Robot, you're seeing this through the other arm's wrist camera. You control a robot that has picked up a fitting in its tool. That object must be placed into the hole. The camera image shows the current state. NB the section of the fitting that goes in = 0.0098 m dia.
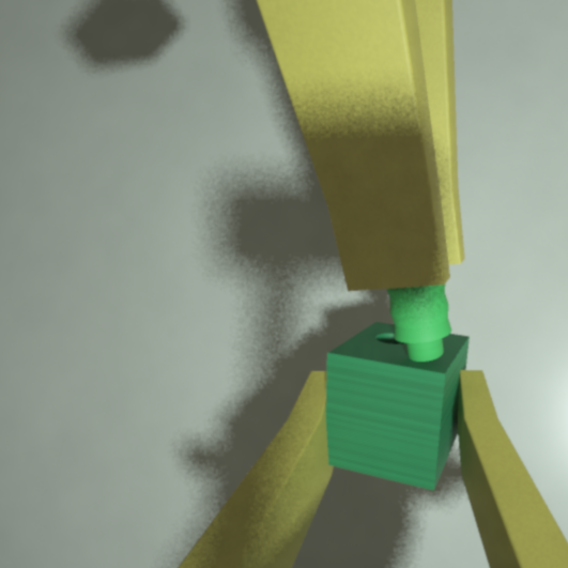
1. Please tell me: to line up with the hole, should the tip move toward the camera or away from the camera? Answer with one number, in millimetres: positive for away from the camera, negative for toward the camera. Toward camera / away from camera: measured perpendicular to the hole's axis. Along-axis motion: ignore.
15.0

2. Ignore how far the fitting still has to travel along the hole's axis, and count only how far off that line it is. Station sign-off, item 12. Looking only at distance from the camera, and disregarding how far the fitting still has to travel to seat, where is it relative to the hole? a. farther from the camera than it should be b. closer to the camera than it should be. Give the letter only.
b

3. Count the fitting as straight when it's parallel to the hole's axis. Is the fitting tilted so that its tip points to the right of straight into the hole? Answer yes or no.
yes

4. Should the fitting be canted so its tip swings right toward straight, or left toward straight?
Left
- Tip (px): x=425, y=354
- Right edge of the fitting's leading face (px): x=442, y=352
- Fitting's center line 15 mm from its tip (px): x=418, y=301
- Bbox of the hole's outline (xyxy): [376, 333, 410, 344]
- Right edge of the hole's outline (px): x=410, y=339
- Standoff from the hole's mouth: 1.1 mm
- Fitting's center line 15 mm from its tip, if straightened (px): x=430, y=300
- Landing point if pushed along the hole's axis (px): x=425, y=358
